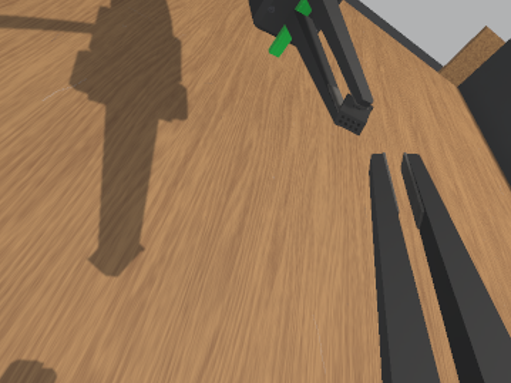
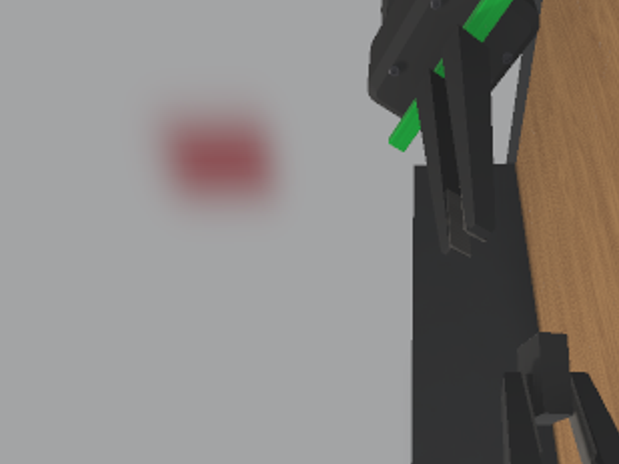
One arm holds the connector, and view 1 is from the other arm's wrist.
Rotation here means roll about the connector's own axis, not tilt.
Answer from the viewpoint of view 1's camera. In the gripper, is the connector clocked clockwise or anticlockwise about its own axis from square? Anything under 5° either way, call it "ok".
Anticlockwise
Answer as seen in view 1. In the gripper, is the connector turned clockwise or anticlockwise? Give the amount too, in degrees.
Anticlockwise, 13.4°
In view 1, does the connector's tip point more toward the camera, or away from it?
Toward
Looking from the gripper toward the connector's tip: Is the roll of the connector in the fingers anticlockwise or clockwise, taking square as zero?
Clockwise
